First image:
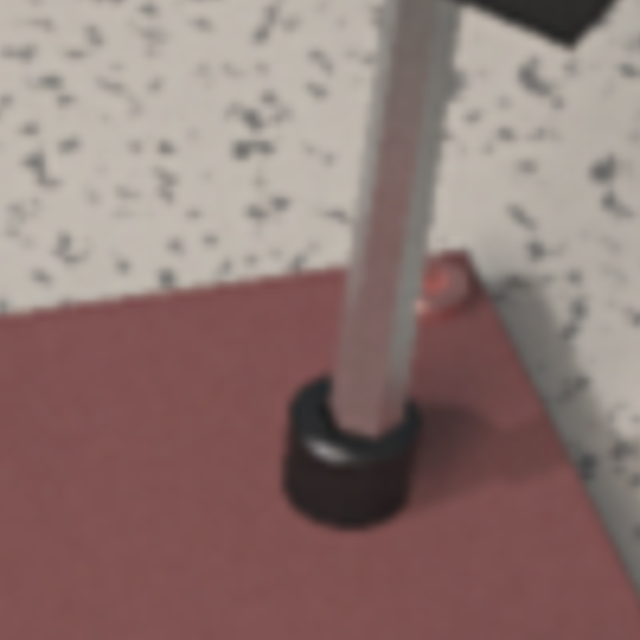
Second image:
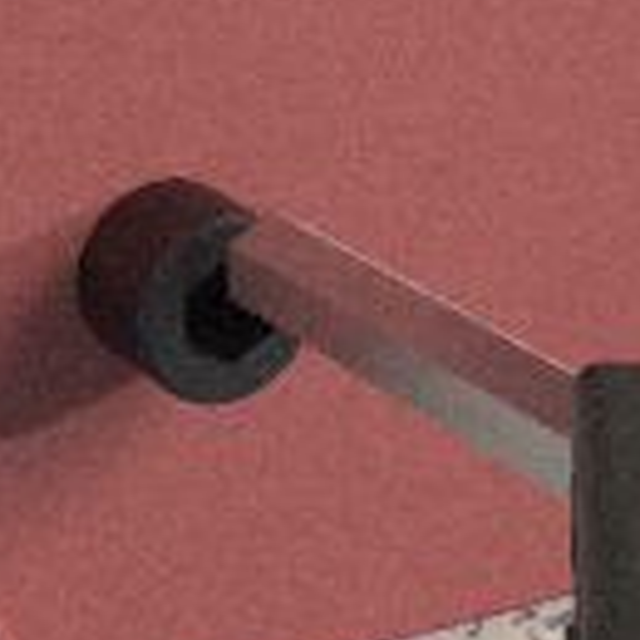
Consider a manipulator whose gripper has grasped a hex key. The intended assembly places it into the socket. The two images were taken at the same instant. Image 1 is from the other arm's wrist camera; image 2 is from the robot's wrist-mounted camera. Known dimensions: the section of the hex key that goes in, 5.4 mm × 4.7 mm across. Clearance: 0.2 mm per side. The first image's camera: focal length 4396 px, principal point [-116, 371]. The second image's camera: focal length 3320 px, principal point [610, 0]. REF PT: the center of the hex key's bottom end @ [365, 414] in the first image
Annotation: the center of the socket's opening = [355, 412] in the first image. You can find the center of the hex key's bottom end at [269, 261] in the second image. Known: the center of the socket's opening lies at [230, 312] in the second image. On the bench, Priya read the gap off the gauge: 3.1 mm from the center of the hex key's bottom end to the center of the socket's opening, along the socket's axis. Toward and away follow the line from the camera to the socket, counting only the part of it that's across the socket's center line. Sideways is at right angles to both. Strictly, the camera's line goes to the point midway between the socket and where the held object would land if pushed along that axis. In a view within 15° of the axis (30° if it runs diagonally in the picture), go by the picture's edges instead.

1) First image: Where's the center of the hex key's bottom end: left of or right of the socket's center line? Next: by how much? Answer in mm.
right, 0.8 mm

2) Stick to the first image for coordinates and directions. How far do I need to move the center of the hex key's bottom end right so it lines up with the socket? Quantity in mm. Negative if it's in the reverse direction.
-0.8

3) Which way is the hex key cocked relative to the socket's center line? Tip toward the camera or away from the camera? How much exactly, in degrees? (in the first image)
0 deg

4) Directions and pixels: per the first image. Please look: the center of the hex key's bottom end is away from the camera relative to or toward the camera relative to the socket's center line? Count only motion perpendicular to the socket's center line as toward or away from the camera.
toward

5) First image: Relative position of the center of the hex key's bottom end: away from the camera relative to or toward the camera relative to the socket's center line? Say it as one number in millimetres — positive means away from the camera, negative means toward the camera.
-3.4
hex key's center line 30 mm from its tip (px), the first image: [409, 100]
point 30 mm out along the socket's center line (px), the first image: [396, 100]
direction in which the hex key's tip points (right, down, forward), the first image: [-0.02, 0.73, 0.69]
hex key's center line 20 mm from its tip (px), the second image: [481, 383]
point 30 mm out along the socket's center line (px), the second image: [553, 516]
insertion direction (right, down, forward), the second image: [-0.55, -0.21, 0.81]
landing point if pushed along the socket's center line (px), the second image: [240, 244]
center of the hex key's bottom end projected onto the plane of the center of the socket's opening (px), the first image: [361, 445]
